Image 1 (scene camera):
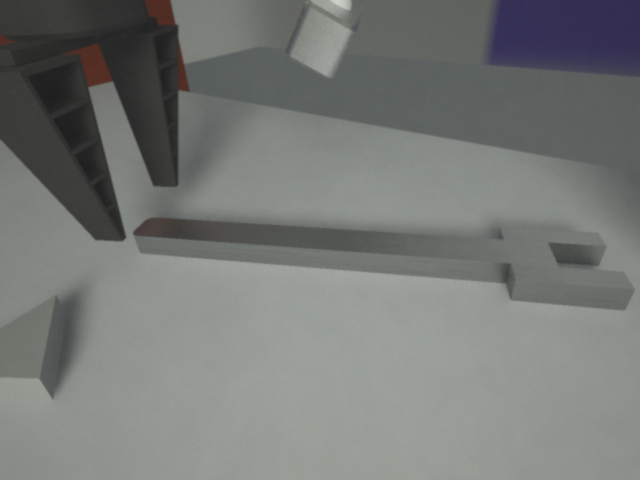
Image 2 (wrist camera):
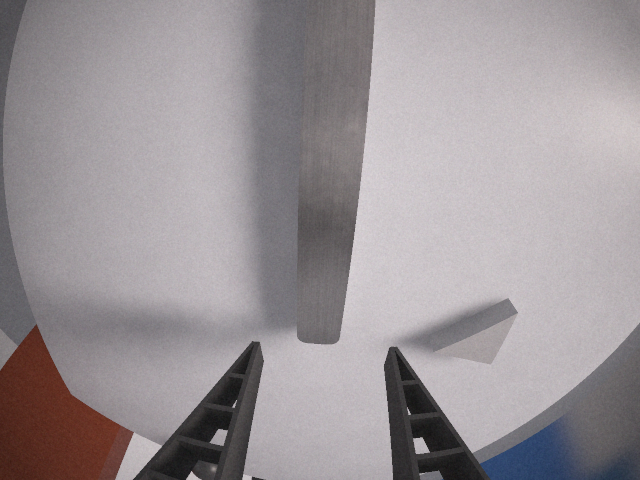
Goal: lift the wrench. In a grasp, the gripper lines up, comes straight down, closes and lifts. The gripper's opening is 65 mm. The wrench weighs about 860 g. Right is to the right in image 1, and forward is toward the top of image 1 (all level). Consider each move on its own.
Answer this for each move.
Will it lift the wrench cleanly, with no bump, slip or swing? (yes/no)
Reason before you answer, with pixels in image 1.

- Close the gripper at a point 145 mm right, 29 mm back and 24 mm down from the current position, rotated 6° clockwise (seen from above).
Open fingertips: (362, 293) and (380, 230)
Their height above the table: 5 mm
Way in: clear.
The fingers overlap it by 9 mm from their tips.
Width at the pads: 24 mm
Once gripped, the pads press on it head-on.
Weight: about 860 g
Center of mass: (374, 251), 1 mm horizontally from the middle of where it's gripped
The pads can hold that.
Answer: yes

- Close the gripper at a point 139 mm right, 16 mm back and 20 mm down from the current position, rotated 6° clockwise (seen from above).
Open fingertips: (350, 272) and (369, 215)
Their height above the table: 9 mm
Way in: clear.
The fingers overlap it by 5 mm from their tips.
Width at the pads: 24 mm
Once gripped, the pads press on it head-on.
Weight: about 860 g
Center of mass: (374, 251), 9 mm horizontally from the middle of where it's gripped
The pads can hold that.
Answer: yes

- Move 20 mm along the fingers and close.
Open fingertips: (123, 265) and (171, 211)
Their height above the table: 9 mm
Way in: clear.
The fingers overlap it by 5 mm from their tips.
Width at the pads: 23 mm
Once gripped, the pads press on it head-on.
Weight: about 860 g
Center of mass: (374, 251), 149 mm horizontally from the middle of where it's gripped
That's more twist than the pads can resist.
Answer: no
